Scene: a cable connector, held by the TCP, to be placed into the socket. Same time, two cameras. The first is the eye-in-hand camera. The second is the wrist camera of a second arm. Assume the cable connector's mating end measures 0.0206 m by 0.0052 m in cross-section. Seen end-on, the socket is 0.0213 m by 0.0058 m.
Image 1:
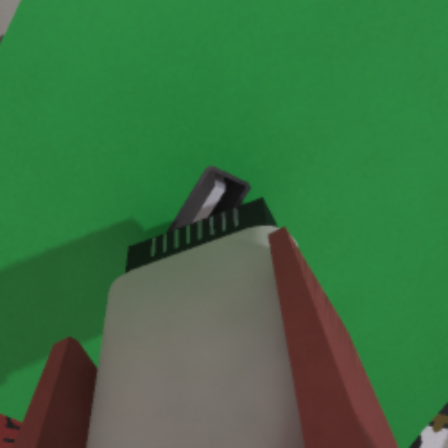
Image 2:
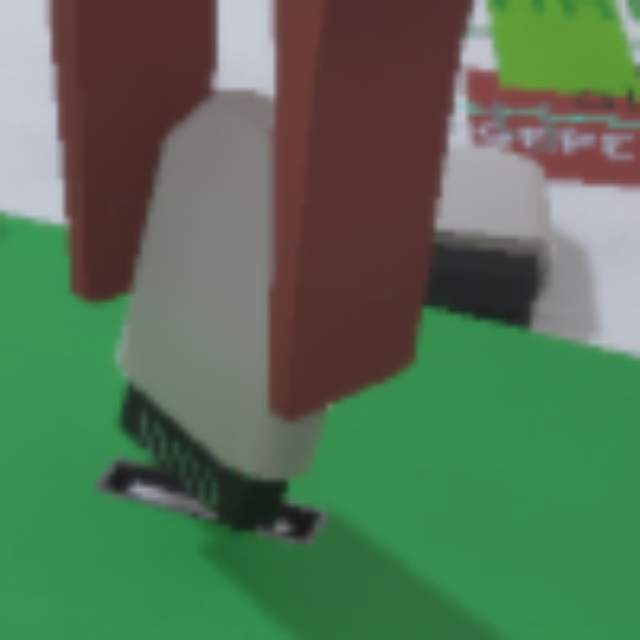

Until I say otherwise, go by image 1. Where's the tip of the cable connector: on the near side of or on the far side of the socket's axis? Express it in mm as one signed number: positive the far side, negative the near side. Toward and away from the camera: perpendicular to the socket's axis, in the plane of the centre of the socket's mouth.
-1.6
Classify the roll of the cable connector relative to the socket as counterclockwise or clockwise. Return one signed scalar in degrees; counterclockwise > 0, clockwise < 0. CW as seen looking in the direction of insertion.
-37
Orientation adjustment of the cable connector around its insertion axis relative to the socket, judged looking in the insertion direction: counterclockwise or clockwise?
counterclockwise
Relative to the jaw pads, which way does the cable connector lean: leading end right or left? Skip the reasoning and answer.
right
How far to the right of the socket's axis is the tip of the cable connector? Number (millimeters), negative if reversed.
1.3
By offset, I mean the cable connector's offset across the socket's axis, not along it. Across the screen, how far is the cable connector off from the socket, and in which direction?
1.3 mm to the right
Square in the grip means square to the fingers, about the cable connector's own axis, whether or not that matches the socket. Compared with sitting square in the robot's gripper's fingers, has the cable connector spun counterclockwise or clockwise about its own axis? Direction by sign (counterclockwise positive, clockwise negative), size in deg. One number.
-4
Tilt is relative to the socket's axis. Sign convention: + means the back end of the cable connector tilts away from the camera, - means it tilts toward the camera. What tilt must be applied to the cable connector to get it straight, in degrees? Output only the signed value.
-6
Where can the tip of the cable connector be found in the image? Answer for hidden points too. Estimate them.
[201, 234]
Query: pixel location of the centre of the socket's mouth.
[192, 234]
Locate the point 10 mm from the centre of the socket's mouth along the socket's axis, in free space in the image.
[192, 281]
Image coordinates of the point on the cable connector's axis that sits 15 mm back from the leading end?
[203, 321]
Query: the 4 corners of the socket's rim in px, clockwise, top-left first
[210, 169], [246, 186], [176, 295], [141, 280]
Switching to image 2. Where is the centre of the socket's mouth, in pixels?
[210, 500]
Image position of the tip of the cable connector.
[194, 476]
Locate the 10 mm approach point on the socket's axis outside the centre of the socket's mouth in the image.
[222, 413]
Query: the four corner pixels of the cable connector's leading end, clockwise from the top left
[116, 428], [157, 421], [276, 527], [233, 535]
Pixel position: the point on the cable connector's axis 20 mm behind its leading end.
[240, 296]
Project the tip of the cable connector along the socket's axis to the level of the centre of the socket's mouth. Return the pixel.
[192, 493]
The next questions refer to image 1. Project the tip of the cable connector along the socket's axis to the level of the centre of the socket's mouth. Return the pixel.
[201, 225]
